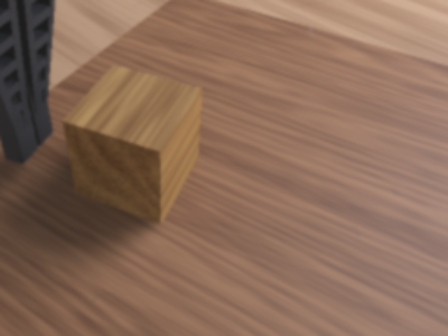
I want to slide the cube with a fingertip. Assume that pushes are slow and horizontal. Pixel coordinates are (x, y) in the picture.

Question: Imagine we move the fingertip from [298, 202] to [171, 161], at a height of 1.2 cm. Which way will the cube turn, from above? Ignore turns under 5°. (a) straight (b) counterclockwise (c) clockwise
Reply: a
